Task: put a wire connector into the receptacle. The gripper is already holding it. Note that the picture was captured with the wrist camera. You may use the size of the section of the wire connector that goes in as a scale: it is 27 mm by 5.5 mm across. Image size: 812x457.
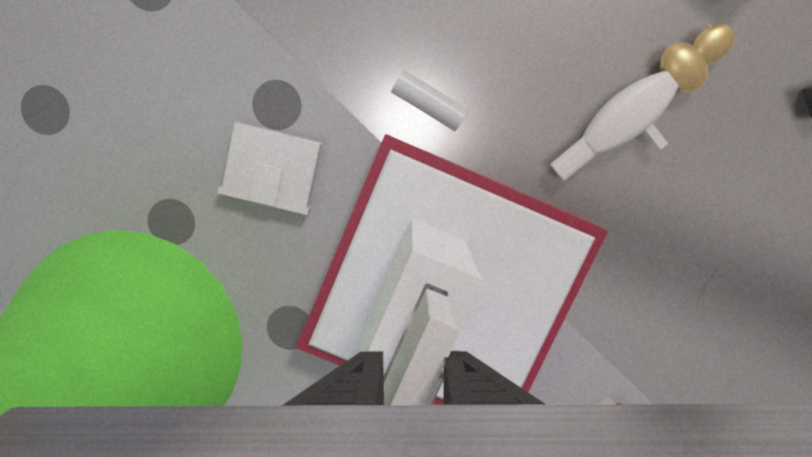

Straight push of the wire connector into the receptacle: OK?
Yes. It's lined up and straight, so guide it straight in.
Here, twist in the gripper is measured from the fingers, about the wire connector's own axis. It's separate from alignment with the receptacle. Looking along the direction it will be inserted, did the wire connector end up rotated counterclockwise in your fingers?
No
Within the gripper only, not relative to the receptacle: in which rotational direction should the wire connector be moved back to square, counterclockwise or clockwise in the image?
Counterclockwise
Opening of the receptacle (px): (413, 340)
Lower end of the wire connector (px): (413, 346)
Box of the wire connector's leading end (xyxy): [379, 287, 449, 402]
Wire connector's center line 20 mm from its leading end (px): (414, 385)
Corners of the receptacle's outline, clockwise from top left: (425, 282), (449, 292), (401, 396), (378, 386)
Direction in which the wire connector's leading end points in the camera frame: [0.01, -0.18, 0.98]
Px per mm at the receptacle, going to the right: 4.4
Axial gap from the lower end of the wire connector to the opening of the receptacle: 3.9 mm
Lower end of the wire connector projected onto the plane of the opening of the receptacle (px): (413, 340)
